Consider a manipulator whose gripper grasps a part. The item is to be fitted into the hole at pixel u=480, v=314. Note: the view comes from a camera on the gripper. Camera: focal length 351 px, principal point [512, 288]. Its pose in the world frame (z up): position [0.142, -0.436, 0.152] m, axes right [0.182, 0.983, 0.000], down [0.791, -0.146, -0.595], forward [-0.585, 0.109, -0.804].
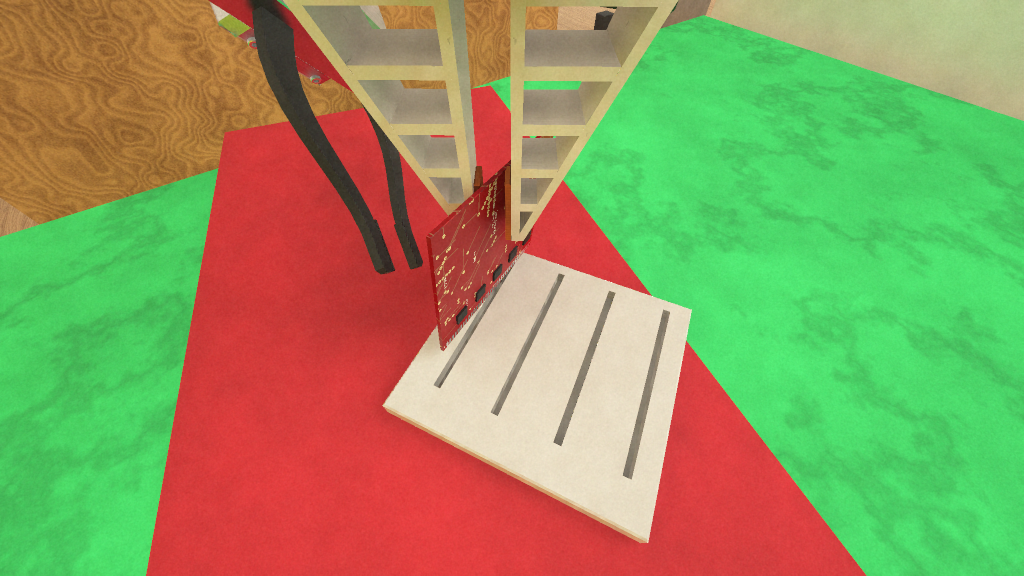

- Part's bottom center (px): [490, 291]
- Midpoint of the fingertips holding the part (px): [495, 230]
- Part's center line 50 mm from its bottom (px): [498, 214]
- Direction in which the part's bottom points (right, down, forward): [-0.11, 0.58, 0.81]
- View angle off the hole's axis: 33 degrees
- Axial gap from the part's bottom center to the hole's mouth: 3 mm
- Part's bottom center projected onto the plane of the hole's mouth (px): [490, 294]
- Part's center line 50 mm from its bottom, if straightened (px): [484, 212]
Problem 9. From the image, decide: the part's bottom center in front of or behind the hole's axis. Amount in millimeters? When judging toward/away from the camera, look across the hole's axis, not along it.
Behind, 11 mm
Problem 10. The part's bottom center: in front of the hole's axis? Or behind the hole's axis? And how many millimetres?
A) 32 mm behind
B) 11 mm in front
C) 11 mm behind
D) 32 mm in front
C
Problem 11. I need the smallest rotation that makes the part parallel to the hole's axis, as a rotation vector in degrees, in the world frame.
[6, -2, 0]
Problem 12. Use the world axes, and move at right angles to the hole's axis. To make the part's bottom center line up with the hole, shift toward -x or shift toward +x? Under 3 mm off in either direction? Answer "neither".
+x
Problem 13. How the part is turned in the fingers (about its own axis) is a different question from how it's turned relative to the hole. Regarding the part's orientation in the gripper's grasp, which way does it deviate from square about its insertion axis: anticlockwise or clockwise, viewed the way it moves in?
Clockwise
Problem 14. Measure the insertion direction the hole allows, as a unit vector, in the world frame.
[0.00, 0.00, -1.00]
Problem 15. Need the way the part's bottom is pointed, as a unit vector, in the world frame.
[-0.03, -0.10, -0.99]
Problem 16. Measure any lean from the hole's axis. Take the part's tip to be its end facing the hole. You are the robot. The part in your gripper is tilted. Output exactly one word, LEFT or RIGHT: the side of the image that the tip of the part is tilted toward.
LEFT
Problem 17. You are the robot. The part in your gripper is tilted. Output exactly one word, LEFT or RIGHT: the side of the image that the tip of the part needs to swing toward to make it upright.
RIGHT
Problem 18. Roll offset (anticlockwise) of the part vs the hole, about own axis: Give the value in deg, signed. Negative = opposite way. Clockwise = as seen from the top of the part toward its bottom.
-6
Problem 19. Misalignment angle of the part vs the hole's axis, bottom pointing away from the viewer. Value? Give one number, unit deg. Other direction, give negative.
1
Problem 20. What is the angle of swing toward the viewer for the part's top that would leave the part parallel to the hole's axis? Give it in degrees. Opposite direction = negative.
-1
